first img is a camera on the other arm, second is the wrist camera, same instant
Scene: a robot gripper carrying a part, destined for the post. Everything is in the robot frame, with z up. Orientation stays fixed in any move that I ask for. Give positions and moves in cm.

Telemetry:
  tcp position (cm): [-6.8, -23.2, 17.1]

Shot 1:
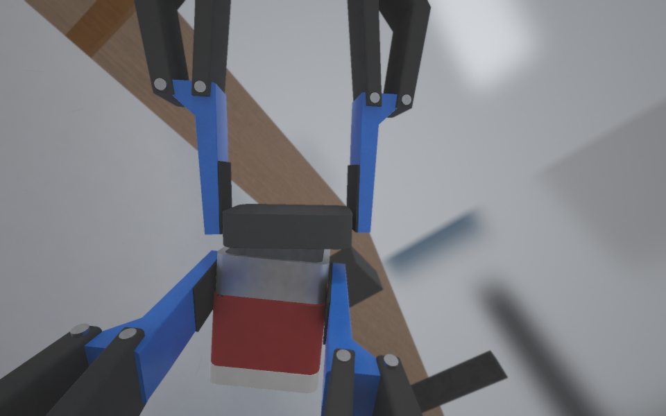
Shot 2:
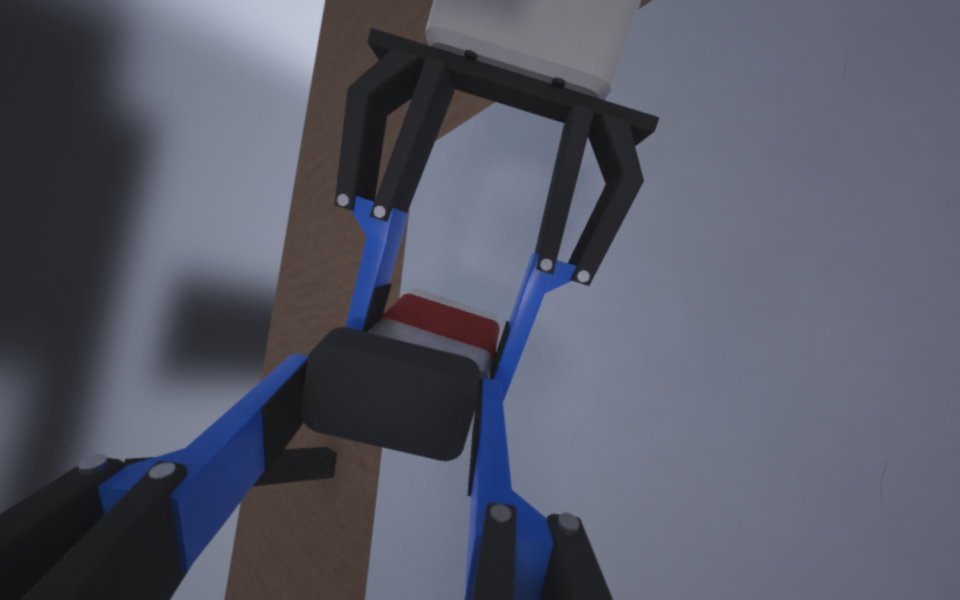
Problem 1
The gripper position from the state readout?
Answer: [-6.8, -23.2, 17.1]
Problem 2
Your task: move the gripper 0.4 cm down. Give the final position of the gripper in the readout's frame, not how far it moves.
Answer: [-6.8, -23.2, 16.7]
